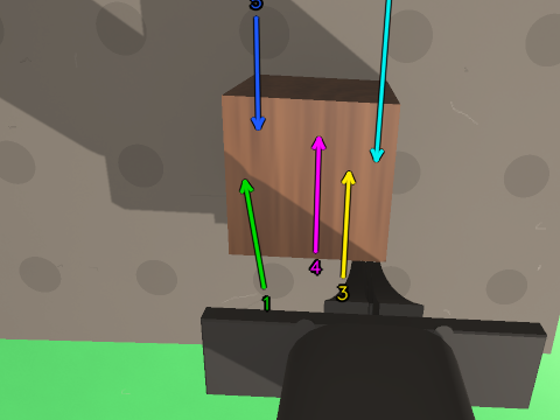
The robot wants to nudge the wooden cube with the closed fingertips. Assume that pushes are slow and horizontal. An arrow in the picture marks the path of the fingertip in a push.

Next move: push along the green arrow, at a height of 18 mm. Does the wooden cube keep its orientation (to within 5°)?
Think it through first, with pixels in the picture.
The push goes from (263, 287) to (245, 181).
In the picture, it goes mostly up.
The center of mass is at (314, 160).
The push's line passes left of the center of mass.
Pushing up, left of the center of mass, turns it clockwise.
Answer: No.
